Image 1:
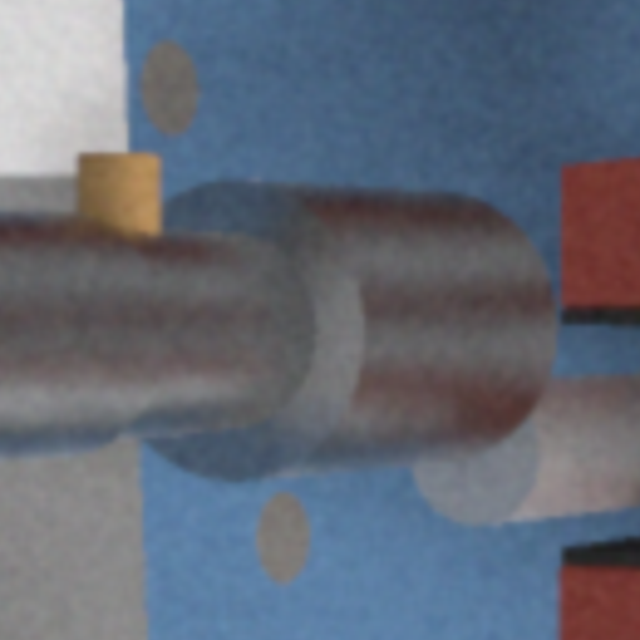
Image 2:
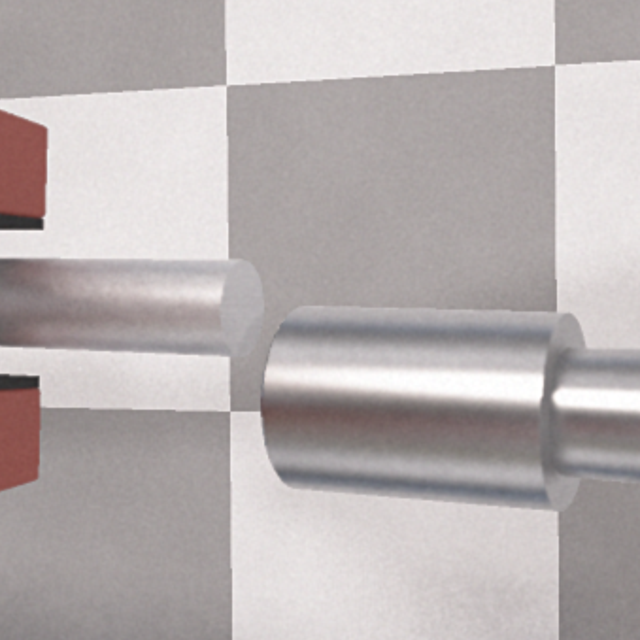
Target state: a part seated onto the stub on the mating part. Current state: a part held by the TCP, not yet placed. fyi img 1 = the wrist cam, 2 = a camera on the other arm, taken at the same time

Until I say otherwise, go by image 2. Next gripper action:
Move the part 6.7 mm toward the top of the picture. Then slide it straight on.
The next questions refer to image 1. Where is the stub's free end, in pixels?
(474,453)
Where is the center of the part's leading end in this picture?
(436,327)
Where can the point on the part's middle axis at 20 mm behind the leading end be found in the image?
(238,330)
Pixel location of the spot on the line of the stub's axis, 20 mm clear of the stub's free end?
(285,469)
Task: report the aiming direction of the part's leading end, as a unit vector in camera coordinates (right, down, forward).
[0.42, -0.01, 0.91]
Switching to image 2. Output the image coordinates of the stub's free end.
(242,308)
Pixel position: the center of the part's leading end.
(299,397)
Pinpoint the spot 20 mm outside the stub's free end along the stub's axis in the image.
(488,315)
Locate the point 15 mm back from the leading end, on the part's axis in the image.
(488,407)
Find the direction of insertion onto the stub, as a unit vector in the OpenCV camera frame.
[-0.90, -0.02, 0.44]
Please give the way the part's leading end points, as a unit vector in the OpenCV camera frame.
[-0.90, -0.02, 0.44]
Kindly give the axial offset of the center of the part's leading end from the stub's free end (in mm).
5.3 mm
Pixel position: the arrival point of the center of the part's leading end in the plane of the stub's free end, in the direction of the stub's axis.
(237,393)
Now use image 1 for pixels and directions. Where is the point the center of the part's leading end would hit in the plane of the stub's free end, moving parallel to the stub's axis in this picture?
(483,326)
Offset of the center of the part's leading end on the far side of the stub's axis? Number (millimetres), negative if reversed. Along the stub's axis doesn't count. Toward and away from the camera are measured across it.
-0.9
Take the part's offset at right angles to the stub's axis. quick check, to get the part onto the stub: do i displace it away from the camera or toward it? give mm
away from the camera, 0.9 mm
